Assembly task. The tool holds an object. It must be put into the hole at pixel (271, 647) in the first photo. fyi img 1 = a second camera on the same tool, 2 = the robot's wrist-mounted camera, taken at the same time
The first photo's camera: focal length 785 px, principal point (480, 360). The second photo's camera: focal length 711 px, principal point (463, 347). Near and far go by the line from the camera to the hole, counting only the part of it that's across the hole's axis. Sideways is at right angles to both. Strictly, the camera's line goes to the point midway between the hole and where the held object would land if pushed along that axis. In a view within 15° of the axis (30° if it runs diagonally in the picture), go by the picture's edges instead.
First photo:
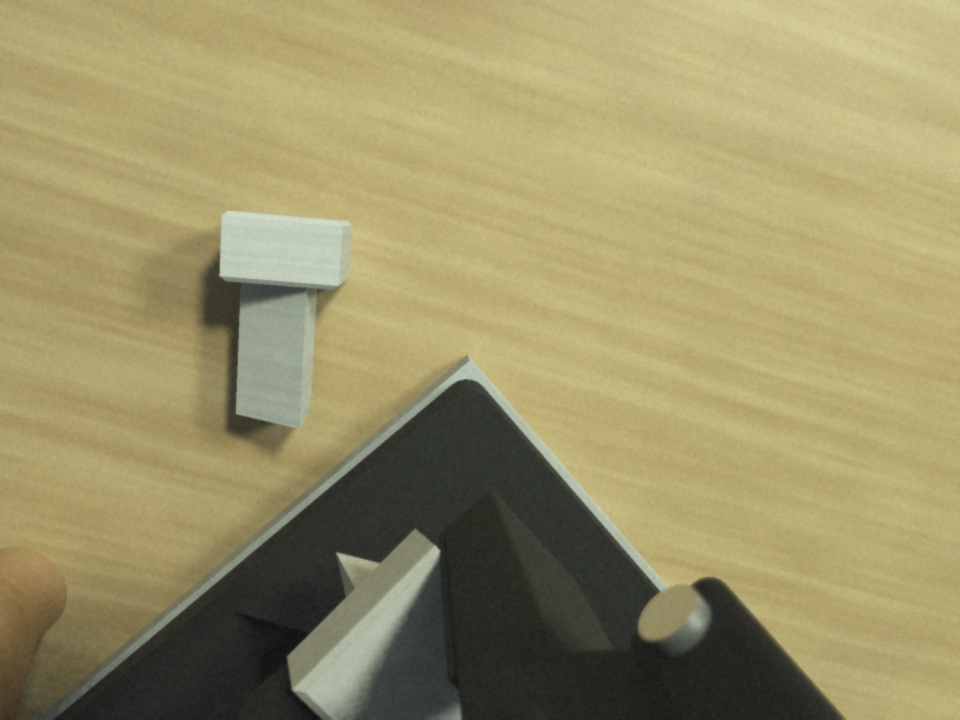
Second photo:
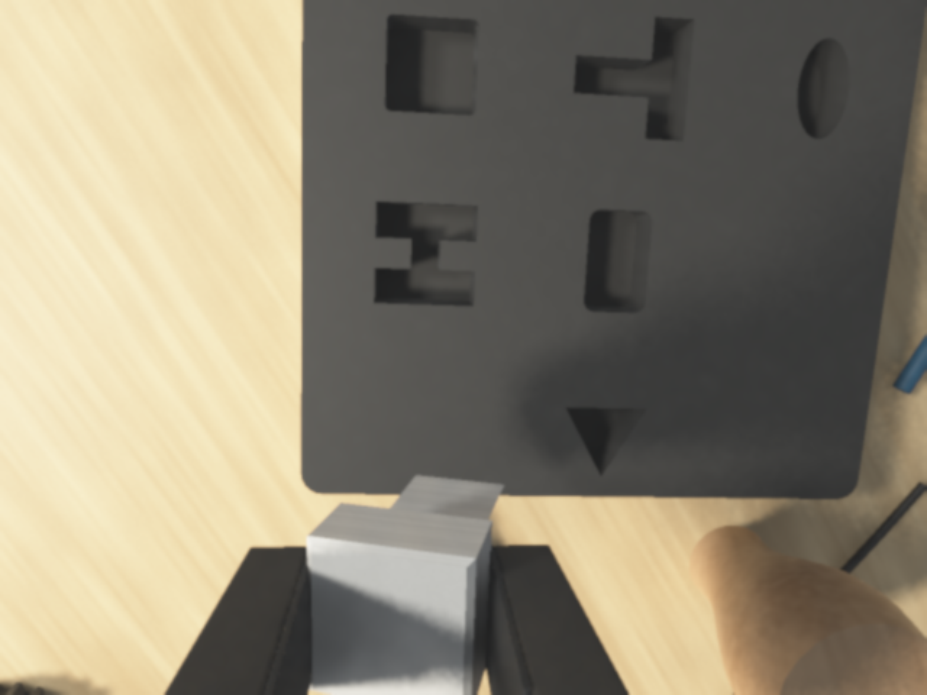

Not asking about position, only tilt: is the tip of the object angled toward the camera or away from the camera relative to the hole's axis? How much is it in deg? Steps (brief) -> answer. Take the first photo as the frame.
Tip at (374, 592)
30 mm back along its center line: (408, 646)
If it were straight, that would be at (363, 692)
The difference has a component of 48.9 px toward the camera
At about 6.64 px/mm, that's 48.9 / 6.64 = 7.4 mm
Its rear end leans asin(7.4 / 30) = 14° that way, so its tip points away from the camera
=> Away, 14°
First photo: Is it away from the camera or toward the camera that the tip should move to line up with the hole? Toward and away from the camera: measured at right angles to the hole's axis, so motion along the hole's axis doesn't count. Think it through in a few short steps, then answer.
The first photo: tip at (374, 592), hole at (271, 647)
The second photo: tip at (458, 504), hole at (604, 431)
Let g be the gap along the axis, d the offset away from the first photo's camera, and s the offset to the right in the first photo
s ≈ 16.9 mm
In the first photo it looks -13.2 mm out along the axis: 0.52 g + 0.85 d - 0.07 s = -13.2
In the second photo it looks -30.4 mm across the axis (right is positive): 0.98 d + 0.18 s = -30.4
Solving: g = 32.7 mm, d = -34.1 mm
=> Away
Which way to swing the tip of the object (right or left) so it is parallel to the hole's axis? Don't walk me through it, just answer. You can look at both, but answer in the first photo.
Right
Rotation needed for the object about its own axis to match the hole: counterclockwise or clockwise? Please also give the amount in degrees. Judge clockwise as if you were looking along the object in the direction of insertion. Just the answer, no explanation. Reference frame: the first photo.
Clockwise, 1°
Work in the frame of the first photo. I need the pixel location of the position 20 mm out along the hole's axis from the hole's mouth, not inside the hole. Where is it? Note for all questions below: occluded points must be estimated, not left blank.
(253, 701)
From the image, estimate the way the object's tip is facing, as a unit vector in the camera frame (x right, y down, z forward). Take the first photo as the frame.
[-0.29, 0.03, 0.96]
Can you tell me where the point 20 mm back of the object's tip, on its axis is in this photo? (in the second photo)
(432, 550)
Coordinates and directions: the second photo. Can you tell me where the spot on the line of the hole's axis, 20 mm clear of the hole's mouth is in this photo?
(629, 458)
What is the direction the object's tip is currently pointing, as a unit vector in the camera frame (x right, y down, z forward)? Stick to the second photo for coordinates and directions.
[0.22, -0.17, 0.96]
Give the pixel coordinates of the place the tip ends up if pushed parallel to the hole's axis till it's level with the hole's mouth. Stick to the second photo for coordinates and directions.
(449, 451)
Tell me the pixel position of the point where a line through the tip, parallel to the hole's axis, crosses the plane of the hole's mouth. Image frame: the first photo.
(383, 522)
